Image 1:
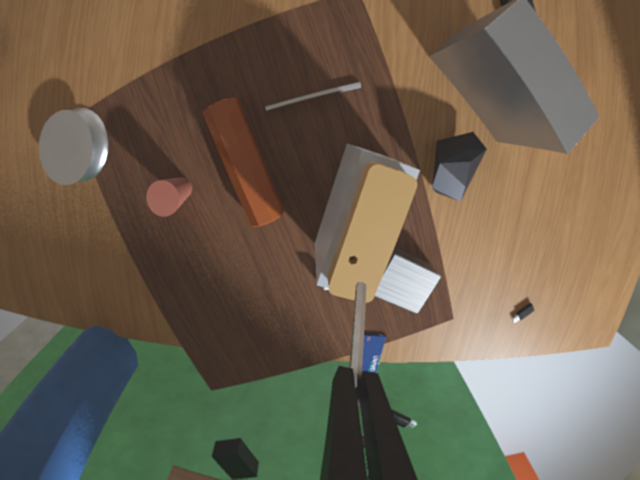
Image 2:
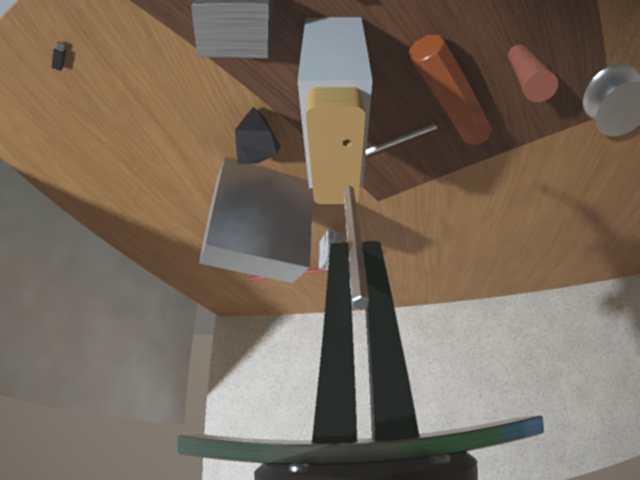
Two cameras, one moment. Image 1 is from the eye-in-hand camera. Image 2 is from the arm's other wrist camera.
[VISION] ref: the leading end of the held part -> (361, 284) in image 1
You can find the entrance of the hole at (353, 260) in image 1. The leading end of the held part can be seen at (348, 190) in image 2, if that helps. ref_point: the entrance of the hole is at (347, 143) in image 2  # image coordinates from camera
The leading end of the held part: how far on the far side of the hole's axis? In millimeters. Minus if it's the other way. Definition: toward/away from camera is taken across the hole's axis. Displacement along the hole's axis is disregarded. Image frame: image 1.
0.1

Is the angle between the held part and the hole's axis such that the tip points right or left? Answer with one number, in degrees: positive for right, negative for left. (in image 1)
16

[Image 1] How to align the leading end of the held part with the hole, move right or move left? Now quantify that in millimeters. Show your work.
Tip at (361, 284), hole at (353, 260)
Gap along the axis ≈ 31.3 mm
Pushed straight in, it lands at (353, 260)
Its miss has a component of 0.1 px right
Scale that way ≈ 1.75 px/mm
Offset = 0.1 / 1.75 = 0.1 mm
Final answer: 0.1 mm left

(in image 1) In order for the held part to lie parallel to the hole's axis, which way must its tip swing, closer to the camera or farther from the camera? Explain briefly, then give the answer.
Tip at (361, 284)
30 mm back along its center line: (357, 339)
If it were straight, that would be at (371, 316)
The difference has a component of 22.1 px farther from the camera
At about 1.93 px/mm, that's 22.1 / 1.93 = 11.5 mm
Its back end leans asin(11.5 / 30) = 23° that way, so its tip points closer to the camera
Final answer: Farther
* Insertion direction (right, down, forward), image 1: [-0.03, -0.34, 0.94]
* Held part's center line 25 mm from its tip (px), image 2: (351, 215)
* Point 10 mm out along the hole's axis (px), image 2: (347, 156)
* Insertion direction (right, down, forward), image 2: [0.02, -0.88, 0.48]
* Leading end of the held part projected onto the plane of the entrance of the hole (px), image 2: (347, 143)

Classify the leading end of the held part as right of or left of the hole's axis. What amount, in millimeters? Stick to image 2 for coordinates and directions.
0.1 mm left
